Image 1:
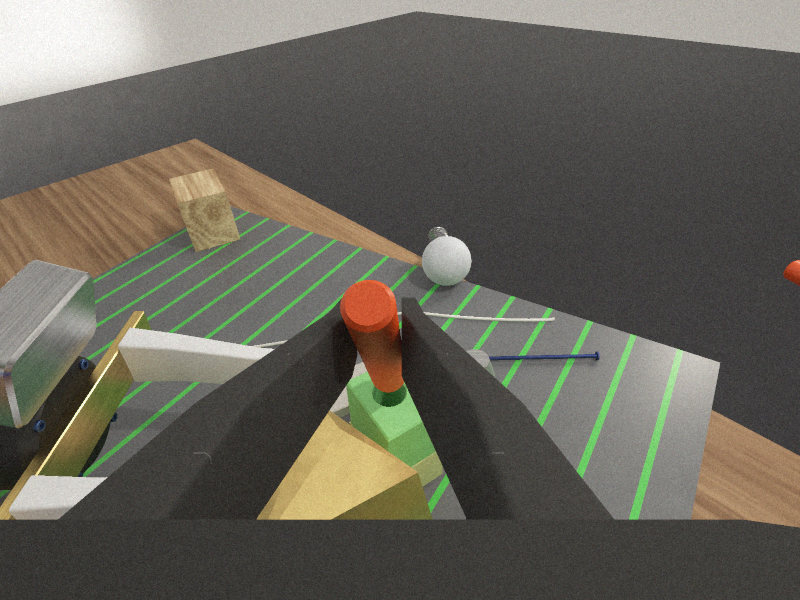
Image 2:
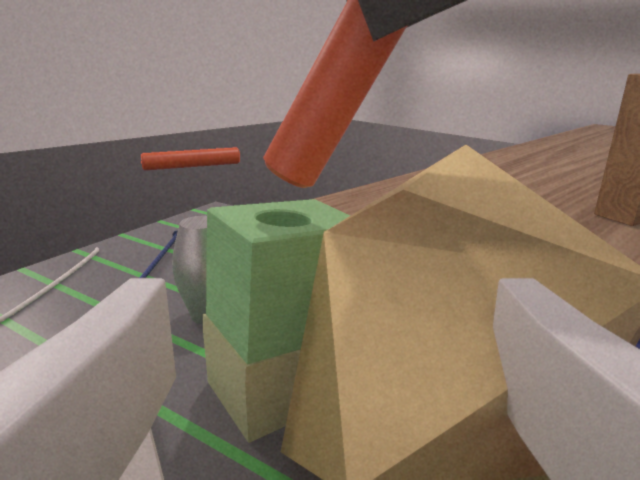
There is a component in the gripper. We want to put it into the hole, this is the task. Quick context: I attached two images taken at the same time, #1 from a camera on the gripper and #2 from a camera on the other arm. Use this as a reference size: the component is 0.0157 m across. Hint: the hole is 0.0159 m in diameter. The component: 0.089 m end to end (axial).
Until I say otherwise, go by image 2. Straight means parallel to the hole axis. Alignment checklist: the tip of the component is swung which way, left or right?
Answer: left

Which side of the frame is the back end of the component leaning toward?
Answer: Right

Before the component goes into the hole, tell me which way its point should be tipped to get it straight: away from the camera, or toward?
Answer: Toward

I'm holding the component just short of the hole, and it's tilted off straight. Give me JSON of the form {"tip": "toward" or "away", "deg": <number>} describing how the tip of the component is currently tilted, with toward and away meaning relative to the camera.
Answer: {"tip": "away", "deg": 3.7}

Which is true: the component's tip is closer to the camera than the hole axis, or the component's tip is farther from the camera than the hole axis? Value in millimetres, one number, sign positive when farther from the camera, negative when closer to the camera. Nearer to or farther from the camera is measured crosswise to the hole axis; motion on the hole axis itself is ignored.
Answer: 0
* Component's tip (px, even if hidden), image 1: [388, 375]
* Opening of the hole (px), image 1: [389, 391]
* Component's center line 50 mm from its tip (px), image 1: [379, 343]
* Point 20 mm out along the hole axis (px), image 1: [388, 364]
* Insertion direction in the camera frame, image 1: [0.01, 0.73, 0.69]
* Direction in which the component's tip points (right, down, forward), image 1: [0.04, 0.37, 0.93]
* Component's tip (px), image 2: [286, 175]
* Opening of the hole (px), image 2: [283, 217]
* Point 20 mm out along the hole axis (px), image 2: [288, 146]
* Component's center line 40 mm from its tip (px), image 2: [363, 38]
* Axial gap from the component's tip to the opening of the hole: 12 mm
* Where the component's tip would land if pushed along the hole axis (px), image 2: [283, 217]
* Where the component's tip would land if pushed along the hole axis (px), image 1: [389, 391]

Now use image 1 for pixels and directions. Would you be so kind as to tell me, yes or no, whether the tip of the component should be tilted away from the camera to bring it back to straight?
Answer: No
